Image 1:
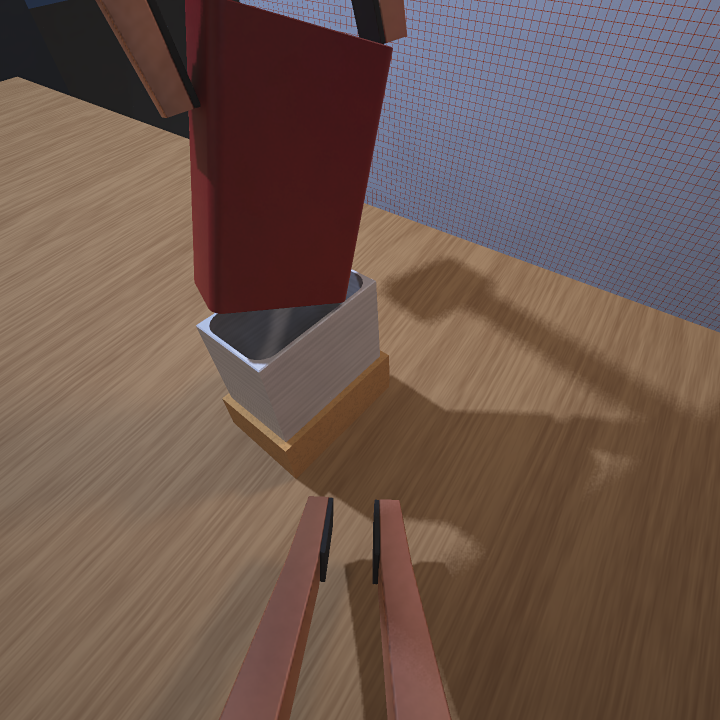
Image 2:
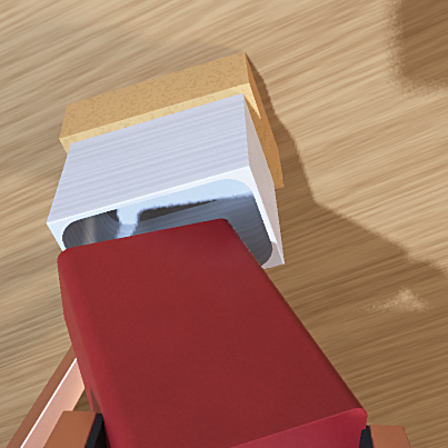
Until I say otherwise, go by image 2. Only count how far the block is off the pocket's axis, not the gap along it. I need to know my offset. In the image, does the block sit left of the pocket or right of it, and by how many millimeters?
Left of it, 4.7 mm
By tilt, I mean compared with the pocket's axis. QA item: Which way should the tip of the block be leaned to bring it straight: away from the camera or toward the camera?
The tip should be leaned 6.7° toward the camera.
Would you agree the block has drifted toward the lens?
No
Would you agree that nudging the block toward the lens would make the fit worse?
No
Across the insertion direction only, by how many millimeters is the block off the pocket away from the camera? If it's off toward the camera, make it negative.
+2.4 mm
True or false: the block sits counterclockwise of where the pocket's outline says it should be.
False.
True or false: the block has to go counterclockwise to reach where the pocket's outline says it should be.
True.
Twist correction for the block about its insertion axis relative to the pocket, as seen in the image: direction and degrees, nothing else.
counterclockwise 19.2°
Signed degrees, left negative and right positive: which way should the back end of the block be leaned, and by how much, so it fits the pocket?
-19.1°
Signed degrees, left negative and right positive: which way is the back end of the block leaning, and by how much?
+19.1°
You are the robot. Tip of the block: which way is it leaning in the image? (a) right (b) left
b
